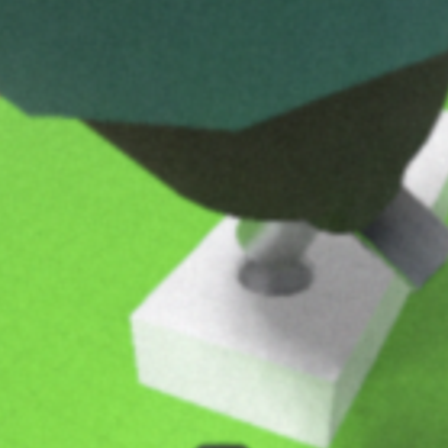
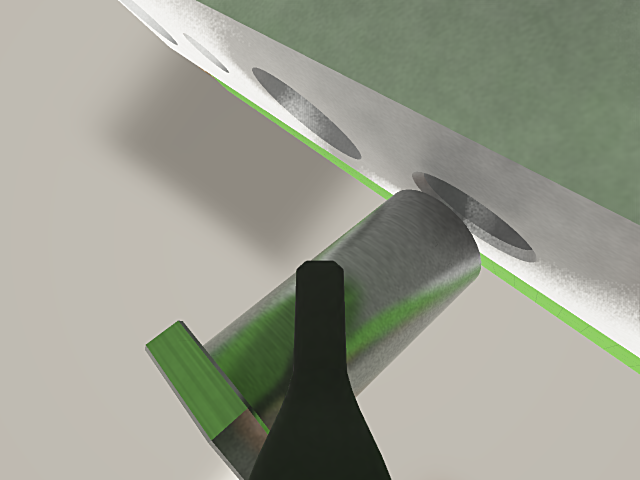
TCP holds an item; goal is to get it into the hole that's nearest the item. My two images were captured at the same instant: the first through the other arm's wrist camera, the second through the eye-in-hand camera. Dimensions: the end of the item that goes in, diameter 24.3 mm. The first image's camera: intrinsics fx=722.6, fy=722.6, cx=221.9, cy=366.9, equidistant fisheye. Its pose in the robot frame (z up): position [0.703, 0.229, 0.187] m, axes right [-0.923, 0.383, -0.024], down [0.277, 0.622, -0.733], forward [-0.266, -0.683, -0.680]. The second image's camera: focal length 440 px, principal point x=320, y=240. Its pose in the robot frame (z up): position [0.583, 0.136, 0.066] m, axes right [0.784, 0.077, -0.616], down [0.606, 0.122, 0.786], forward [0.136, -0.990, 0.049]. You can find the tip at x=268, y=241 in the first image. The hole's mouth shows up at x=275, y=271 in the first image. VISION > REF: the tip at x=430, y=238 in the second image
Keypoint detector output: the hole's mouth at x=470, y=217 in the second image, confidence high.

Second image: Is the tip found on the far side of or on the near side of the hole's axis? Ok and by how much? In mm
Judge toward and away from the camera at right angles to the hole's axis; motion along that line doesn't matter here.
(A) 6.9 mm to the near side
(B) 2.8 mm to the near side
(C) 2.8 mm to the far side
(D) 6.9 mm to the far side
D

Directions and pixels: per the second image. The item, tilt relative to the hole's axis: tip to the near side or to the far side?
Far side

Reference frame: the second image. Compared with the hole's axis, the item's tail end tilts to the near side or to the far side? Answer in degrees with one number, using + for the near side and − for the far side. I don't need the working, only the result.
26

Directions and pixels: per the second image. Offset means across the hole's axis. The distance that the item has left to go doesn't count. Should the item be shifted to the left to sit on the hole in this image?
No

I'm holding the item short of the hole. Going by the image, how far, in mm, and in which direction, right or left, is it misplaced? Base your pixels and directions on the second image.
3.5 mm, left

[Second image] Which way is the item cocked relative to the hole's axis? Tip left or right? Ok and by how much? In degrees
8° right
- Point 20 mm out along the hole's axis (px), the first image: x=276, y=219
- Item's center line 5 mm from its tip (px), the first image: x=274, y=231
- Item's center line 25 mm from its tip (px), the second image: x=345, y=313
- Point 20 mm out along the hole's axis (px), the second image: x=405, y=298
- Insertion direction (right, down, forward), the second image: [0.62, -0.79, -0.05]
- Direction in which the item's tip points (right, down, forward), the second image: [0.74, -0.57, 0.36]
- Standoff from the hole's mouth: 7.1 mm
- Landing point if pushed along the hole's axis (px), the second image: x=452, y=212
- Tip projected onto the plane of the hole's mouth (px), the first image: x=268, y=258
